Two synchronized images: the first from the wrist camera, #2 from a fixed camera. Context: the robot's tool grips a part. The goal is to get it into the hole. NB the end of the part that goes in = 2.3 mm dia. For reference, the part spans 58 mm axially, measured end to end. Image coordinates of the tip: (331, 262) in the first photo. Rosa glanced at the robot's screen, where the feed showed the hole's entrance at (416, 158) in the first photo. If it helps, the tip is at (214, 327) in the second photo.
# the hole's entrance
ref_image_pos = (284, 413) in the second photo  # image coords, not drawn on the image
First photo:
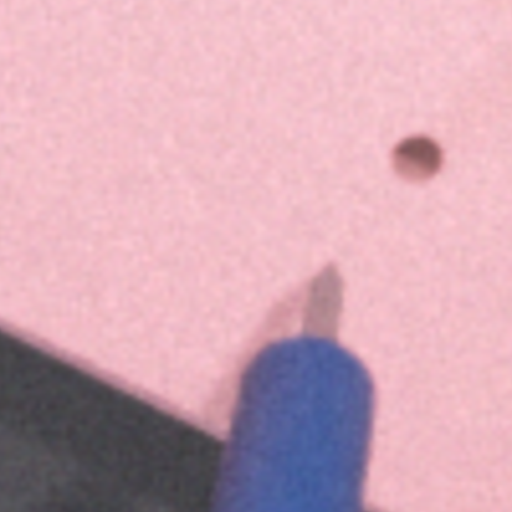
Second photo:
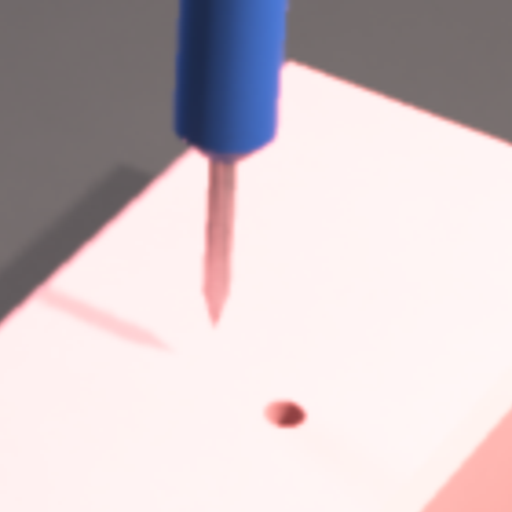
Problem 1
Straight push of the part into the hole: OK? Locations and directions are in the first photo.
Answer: Not yet. Swing the part's rear end 6° right, pivoting on its tip. Shift the part 6 mm right and 5 mm to the near side. Then guide it straight in.
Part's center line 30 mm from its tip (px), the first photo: (289, 498)
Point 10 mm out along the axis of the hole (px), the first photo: (425, 223)
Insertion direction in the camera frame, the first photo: [0.00, -0.57, 0.82]
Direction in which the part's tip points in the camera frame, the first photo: [0.10, -0.56, 0.82]
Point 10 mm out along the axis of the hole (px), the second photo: (291, 313)
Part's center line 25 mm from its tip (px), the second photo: (229, 53)
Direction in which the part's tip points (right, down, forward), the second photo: [0.00, 0.93, 0.37]
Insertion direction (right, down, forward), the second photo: [0.01, 0.89, 0.46]
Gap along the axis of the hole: 4 mm
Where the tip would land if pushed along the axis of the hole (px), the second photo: (212, 364)
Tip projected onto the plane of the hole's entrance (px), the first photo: (330, 237)
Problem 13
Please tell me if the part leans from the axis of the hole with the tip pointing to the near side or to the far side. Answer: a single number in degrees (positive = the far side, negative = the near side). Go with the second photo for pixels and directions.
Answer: -6
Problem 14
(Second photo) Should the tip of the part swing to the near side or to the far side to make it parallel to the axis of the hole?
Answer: Far side
